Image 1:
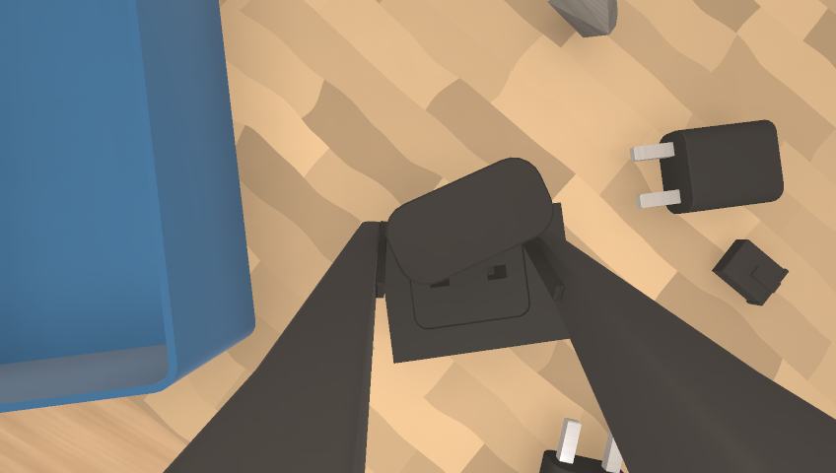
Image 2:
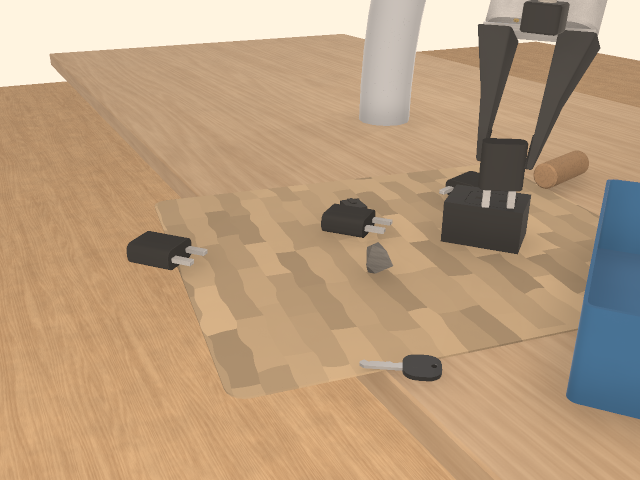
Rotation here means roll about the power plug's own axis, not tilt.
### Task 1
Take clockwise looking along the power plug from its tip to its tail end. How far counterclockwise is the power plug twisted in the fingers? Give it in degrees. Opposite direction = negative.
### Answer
-26

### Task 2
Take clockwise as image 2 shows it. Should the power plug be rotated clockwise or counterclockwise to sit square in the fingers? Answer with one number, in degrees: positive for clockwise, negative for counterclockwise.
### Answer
26

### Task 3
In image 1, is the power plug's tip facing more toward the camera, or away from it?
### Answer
away
